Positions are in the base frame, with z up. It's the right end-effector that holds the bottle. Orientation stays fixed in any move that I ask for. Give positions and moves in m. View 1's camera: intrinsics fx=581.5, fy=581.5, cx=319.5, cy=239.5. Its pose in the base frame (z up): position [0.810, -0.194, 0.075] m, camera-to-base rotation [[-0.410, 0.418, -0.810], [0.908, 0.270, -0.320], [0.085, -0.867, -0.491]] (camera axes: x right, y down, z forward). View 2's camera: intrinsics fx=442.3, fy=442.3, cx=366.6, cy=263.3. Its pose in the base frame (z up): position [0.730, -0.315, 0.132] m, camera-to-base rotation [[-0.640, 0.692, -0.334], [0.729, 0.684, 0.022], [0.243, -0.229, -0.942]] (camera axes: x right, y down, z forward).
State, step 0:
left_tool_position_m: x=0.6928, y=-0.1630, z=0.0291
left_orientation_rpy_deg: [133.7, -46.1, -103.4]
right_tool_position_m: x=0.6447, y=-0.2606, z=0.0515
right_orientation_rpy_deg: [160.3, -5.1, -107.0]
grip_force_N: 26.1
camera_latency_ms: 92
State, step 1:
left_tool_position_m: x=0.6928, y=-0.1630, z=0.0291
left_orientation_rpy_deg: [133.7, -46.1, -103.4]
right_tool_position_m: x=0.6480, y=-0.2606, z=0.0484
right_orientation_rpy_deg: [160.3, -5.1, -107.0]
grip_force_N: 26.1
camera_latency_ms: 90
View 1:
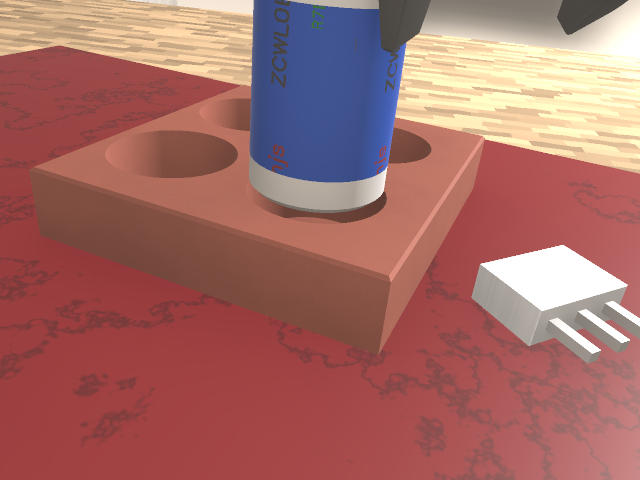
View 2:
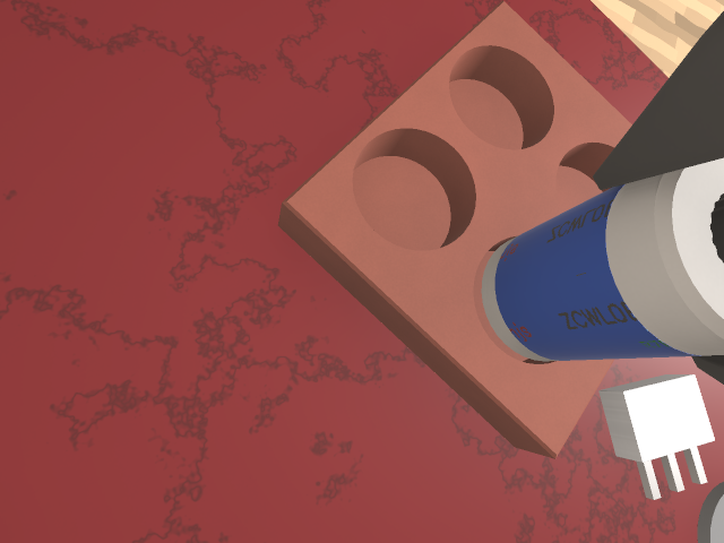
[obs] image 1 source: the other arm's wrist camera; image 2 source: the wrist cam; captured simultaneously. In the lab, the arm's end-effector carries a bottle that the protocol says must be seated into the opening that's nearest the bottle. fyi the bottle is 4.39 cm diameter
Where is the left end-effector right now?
x=0.6928, y=-0.1630, z=0.0291
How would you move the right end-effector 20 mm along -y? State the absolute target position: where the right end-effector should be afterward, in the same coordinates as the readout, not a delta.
x=0.6480, y=-0.2806, z=0.0484
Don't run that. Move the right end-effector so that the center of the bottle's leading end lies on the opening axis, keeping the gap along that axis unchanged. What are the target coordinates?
x=0.6476, y=-0.2605, z=0.0484
